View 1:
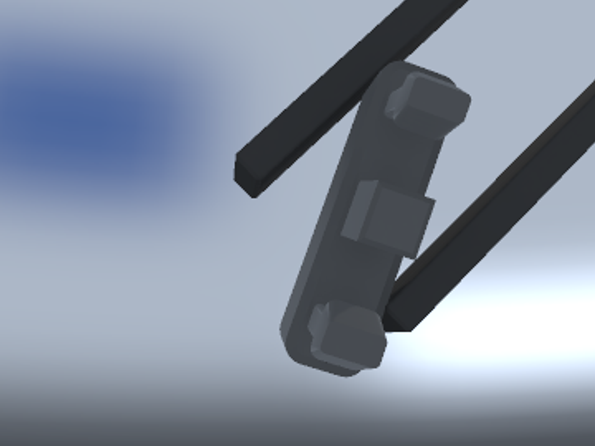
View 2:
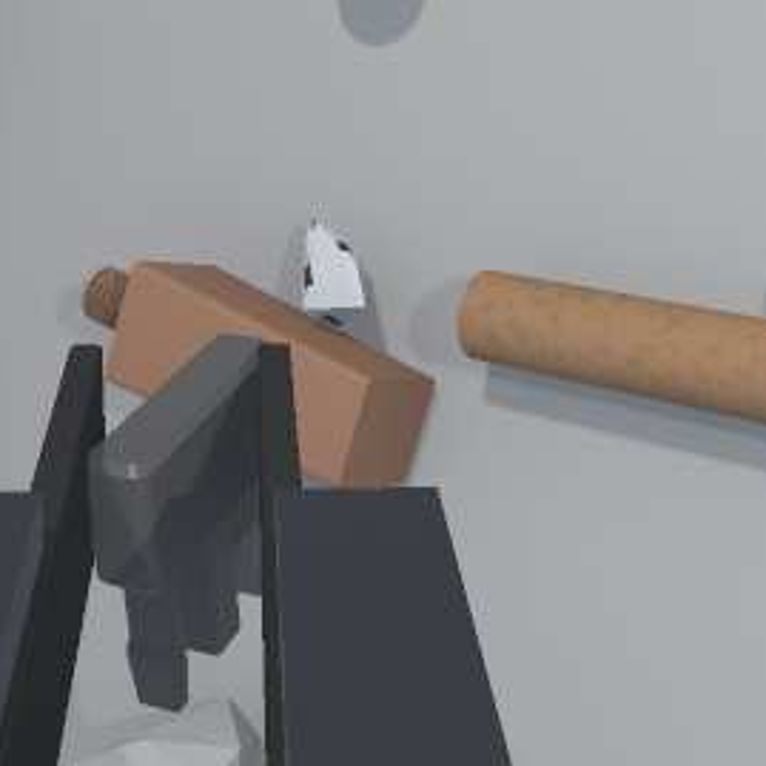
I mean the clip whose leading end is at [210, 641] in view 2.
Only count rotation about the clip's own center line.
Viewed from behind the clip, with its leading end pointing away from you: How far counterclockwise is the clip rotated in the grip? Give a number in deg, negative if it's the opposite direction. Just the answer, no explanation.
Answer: -27
